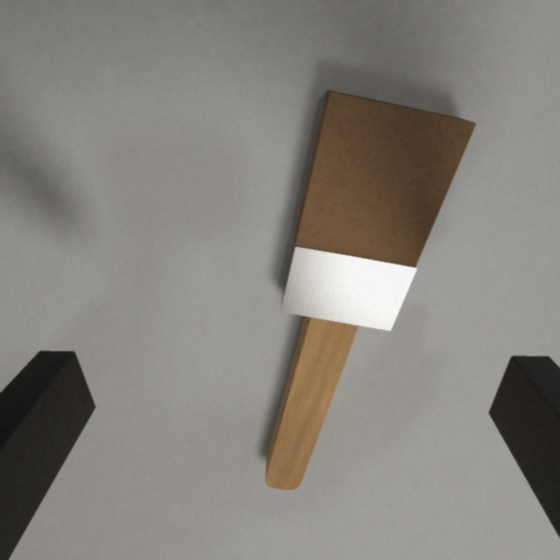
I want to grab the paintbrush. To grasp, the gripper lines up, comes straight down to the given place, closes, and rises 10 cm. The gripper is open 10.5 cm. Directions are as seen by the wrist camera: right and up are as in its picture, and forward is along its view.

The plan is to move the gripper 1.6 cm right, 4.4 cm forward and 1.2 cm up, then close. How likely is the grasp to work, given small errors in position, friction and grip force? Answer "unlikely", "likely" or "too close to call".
too close to call

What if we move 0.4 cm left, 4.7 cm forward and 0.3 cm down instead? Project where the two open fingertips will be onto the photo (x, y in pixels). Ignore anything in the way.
(140, 356) and (415, 359)

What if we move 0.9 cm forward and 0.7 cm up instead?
(102, 346) and (479, 350)

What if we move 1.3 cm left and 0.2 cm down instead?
(36, 390) and (447, 396)

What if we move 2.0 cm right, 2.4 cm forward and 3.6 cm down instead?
(186, 472) and (517, 479)

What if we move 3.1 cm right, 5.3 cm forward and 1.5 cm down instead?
(232, 381) and (497, 385)
